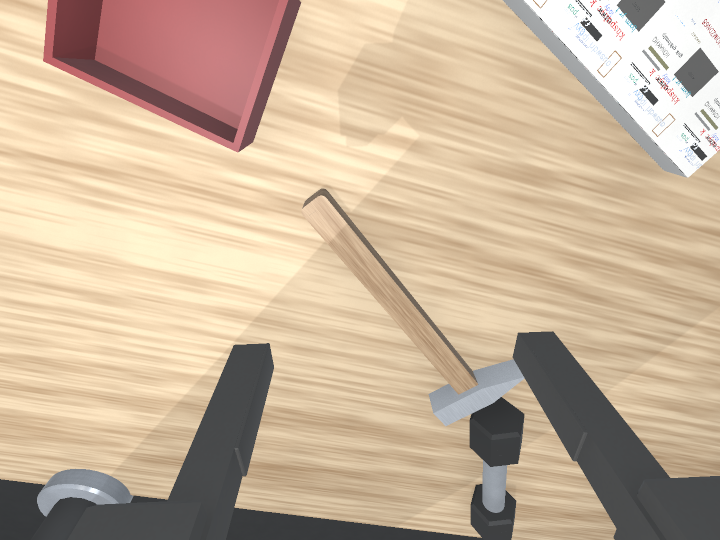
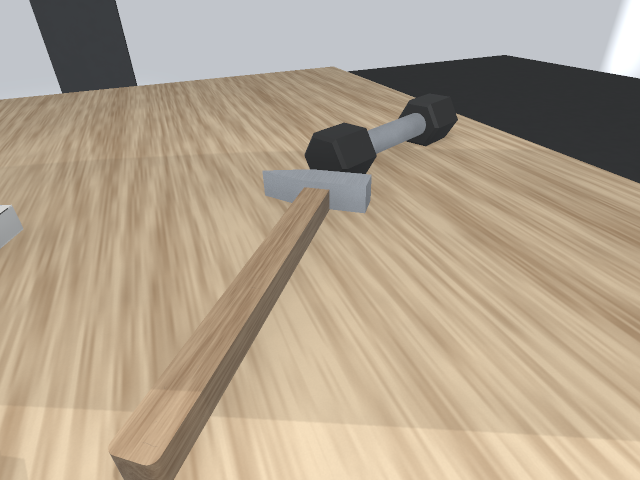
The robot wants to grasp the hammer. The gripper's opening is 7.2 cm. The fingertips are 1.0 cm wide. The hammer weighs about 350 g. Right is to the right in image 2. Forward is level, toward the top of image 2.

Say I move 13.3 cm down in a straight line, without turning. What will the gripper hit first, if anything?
Nothing
